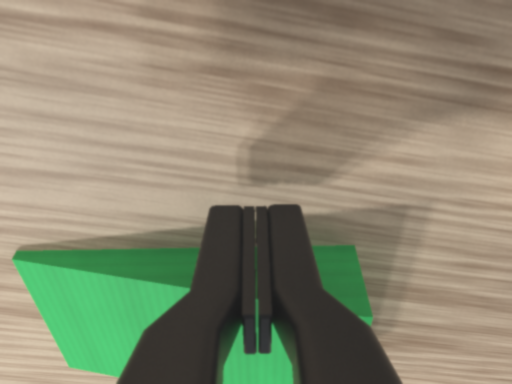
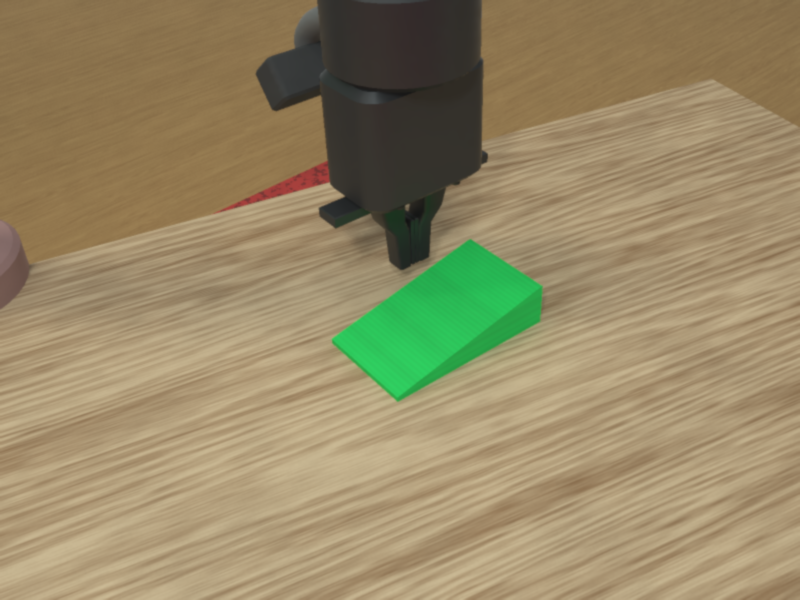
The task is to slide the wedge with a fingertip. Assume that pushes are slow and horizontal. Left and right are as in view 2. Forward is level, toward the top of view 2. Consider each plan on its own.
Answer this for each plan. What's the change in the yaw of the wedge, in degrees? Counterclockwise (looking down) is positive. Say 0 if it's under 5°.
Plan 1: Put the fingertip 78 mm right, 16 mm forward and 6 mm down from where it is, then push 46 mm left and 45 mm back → 0
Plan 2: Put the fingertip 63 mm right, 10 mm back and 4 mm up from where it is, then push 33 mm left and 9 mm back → 12
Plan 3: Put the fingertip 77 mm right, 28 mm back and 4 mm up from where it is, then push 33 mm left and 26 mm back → -27
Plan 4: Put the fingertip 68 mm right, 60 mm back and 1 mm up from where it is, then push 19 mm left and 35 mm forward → 24
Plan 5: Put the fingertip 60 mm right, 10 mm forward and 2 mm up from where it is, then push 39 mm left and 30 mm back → 17
